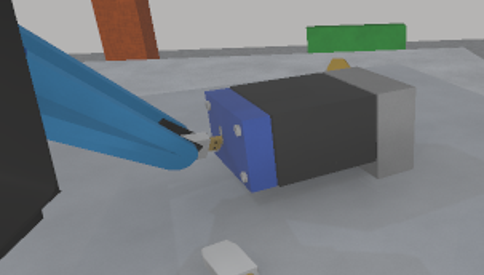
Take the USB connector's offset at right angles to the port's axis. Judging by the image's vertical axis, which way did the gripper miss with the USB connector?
Down

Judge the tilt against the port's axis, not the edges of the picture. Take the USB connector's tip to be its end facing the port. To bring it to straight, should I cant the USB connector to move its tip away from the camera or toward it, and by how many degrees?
Tip toward the camera, 10.1°
